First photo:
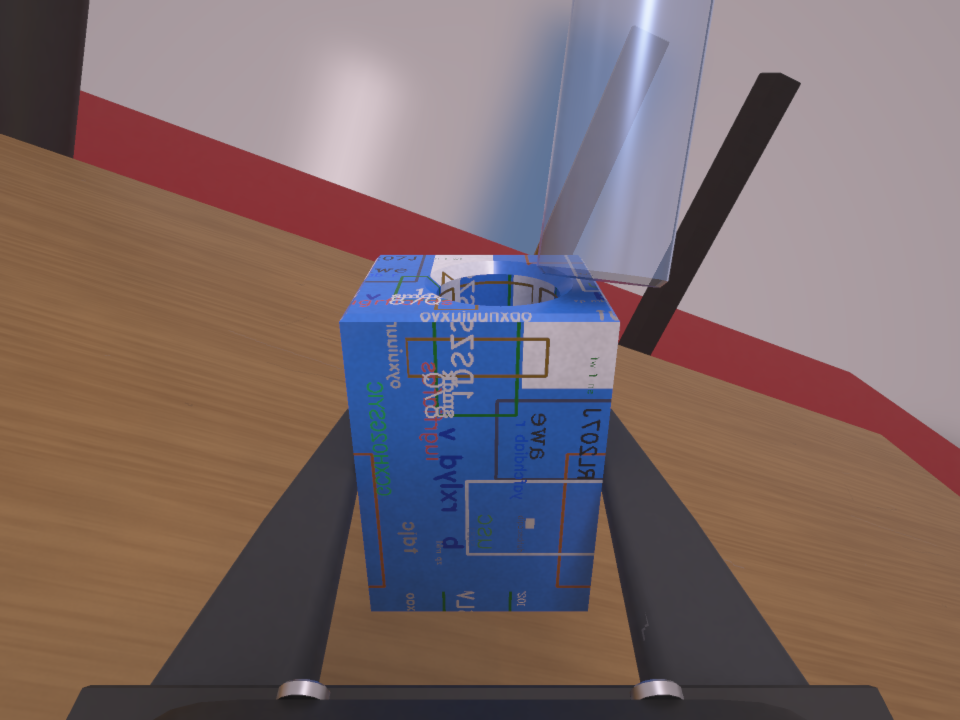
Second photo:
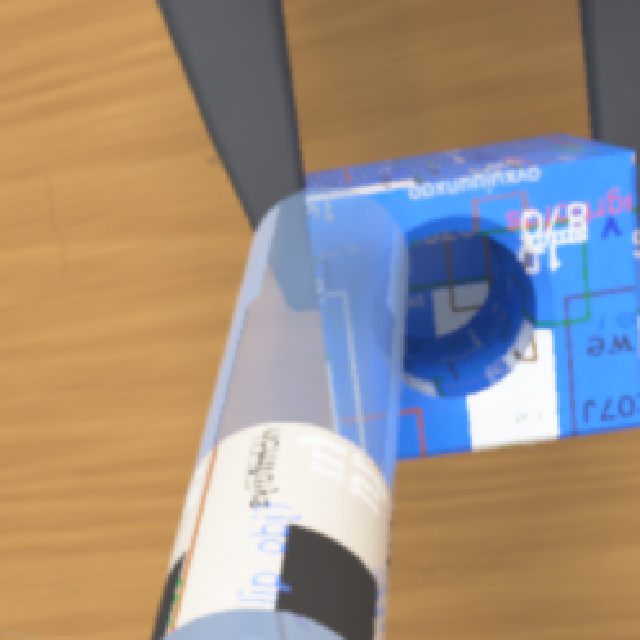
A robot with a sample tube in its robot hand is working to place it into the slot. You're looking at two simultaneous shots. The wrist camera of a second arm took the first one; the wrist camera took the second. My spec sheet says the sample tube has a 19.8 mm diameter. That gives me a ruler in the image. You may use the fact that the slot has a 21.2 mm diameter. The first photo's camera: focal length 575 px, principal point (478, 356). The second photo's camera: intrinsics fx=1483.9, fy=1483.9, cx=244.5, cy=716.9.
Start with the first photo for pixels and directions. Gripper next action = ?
Tilt the sample tube's back end 4.9° left and 17.9° towards the camera, pivoting on its tip. Shift the sample tube 1.62 cm left and 0.78 cm away from the camera. Then slide it straight in.
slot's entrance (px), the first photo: (498, 280)
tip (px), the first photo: (599, 280)
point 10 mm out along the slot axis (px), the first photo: (499, 221)
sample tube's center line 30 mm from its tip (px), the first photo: (630, 74)
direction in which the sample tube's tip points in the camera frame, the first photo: [-0.12, 0.98, 0.13]
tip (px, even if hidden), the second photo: (329, 261)
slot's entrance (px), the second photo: (456, 318)
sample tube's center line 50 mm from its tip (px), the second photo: (295, 477)
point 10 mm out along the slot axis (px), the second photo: (464, 331)
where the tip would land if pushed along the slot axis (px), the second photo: (329, 258)
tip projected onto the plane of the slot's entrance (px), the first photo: (597, 299)
